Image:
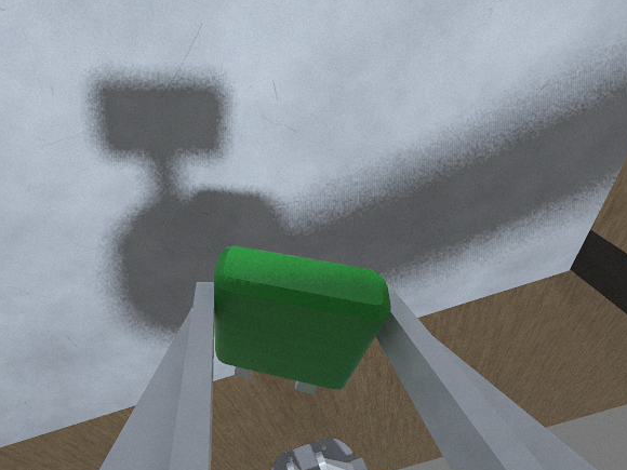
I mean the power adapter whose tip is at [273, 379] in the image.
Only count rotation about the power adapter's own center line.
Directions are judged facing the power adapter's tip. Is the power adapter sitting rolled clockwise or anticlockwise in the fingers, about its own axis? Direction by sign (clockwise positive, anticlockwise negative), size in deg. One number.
-12.6
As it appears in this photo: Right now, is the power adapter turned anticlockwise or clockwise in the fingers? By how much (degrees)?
Clockwise, 12.6°
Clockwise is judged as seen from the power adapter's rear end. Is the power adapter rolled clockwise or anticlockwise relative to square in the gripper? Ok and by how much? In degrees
Clockwise, 12.6°
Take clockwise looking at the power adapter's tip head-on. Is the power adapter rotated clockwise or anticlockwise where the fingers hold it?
Anticlockwise
